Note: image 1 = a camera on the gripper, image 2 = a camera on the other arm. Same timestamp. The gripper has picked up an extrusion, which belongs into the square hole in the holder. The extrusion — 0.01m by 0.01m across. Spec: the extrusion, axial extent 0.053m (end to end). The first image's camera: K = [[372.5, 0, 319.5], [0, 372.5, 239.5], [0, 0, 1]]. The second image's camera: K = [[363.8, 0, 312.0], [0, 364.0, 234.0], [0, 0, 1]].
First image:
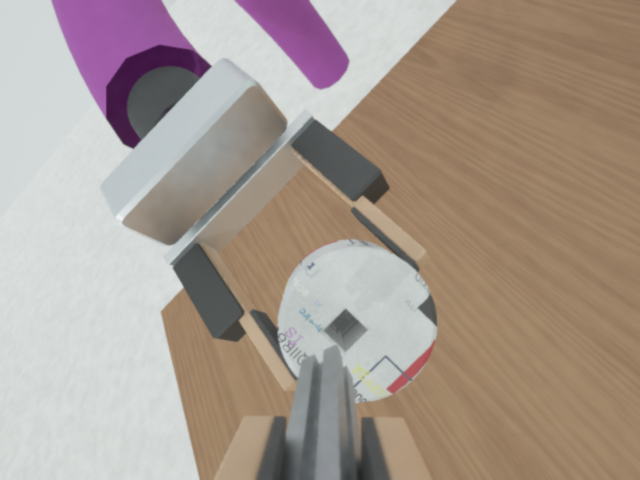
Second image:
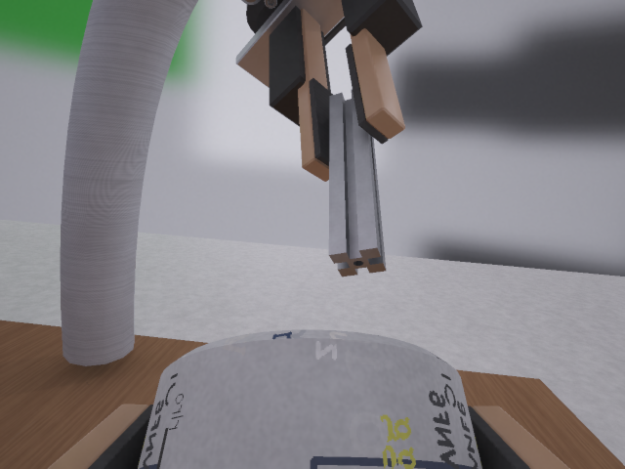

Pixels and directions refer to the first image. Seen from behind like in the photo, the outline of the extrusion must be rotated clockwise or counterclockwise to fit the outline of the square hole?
counterclockwise

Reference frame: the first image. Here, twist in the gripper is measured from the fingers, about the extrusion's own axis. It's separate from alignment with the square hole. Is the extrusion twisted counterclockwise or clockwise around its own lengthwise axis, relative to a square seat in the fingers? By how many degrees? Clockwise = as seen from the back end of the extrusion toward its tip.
counterclockwise, 26°

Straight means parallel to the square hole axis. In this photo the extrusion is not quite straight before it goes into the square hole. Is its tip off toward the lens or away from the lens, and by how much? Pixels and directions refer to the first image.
Away from the lens, 2°

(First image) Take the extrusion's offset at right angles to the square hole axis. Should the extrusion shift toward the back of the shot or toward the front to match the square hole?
Toward the front

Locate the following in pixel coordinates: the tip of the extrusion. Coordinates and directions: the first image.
(327, 368)

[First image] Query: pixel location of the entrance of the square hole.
(346, 331)

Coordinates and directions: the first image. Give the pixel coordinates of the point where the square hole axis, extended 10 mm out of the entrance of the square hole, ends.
(349, 343)

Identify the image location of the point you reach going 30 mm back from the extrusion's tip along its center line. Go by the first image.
(324, 438)

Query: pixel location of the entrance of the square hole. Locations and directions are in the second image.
(329, 378)

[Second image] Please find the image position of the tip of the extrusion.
(358, 263)

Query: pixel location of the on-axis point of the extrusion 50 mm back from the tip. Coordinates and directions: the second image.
(351, 112)

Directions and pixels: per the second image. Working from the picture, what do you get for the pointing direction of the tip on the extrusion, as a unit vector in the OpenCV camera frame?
[-0.03, 0.83, -0.56]

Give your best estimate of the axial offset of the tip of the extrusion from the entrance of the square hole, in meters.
0.0225 m

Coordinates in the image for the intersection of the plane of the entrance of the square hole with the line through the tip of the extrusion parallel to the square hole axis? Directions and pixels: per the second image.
(367, 372)

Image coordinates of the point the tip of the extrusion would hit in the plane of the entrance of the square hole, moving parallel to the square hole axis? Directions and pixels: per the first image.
(323, 337)

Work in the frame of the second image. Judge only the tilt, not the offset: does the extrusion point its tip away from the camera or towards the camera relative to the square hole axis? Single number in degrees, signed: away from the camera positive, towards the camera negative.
3
